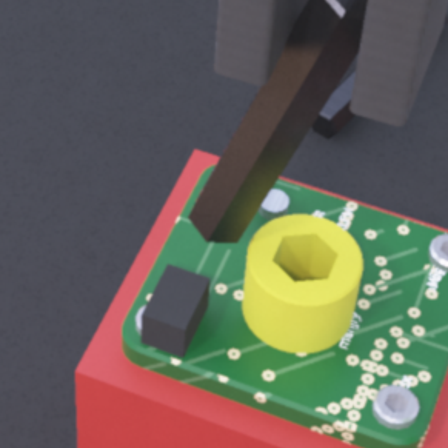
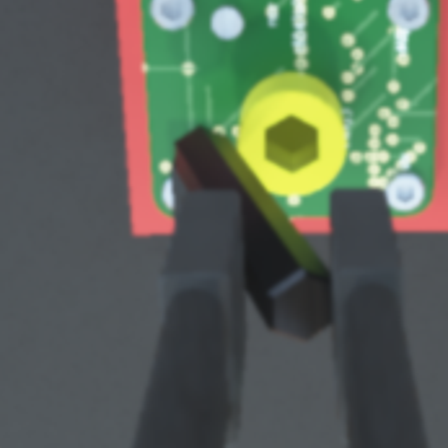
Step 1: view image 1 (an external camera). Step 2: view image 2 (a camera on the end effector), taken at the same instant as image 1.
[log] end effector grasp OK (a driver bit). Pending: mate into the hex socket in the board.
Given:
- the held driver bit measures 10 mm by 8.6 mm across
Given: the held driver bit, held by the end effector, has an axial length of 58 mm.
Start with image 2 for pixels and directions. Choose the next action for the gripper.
Swing the driver bit's tail end 16° left, pivoting on its leading end. Move the driver bit 14 mm right and 3 mm to the near side. Then guide it straight in.
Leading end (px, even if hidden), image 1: [216, 220]
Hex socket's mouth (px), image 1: [305, 257]
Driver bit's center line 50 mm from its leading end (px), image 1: [332, 27]
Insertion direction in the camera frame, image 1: [-0.01, 0.68, 0.73]
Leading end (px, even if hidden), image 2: [201, 152]
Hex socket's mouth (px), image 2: [292, 144]
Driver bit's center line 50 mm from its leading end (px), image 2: [286, 280]
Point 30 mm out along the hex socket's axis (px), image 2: [291, 205]
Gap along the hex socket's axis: 2 mm
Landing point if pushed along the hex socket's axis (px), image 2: [202, 148]
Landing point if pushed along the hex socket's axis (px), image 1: [216, 230]
